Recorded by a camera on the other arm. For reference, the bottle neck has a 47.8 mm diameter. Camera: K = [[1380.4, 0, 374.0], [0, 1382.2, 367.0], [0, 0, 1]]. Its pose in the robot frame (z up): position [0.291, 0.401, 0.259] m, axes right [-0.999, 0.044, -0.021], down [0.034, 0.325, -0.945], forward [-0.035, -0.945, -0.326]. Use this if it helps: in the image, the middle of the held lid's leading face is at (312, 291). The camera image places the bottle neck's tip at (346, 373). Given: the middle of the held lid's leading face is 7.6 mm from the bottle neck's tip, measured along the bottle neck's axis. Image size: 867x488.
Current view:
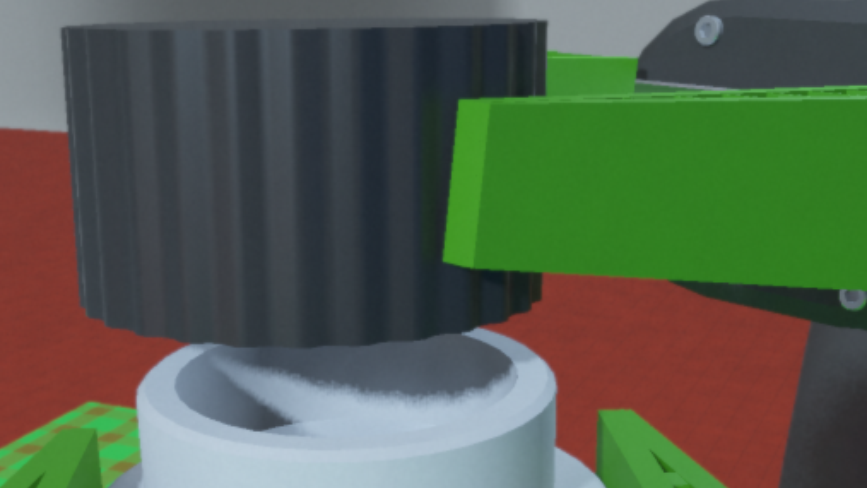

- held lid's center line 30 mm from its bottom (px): (306, 30)
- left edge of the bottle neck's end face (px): (146, 380)
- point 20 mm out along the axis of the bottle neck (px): (340, 201)
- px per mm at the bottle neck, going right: 8.7
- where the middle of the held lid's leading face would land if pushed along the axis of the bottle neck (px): (315, 352)
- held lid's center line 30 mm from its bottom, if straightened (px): (302, 31)
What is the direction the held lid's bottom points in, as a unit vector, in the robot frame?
[0.01, 0.07, -1.00]
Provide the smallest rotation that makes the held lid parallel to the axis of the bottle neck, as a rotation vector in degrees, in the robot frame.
[-4, 1, 0]
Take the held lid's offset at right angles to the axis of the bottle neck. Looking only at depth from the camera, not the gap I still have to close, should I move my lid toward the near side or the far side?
Toward the near side.
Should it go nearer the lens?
Yes
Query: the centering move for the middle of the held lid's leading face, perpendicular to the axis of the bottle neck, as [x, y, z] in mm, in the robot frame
[-3.5, 8.0, 0.0]
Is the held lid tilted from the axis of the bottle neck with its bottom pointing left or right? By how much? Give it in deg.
left, 1 degree
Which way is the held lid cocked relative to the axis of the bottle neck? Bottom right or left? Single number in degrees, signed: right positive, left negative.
-1
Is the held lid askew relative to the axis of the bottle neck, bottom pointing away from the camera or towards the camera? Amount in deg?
towards, 4 degrees
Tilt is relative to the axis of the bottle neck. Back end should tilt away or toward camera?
toward
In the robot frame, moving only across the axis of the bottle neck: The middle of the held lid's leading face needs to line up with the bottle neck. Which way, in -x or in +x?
-x
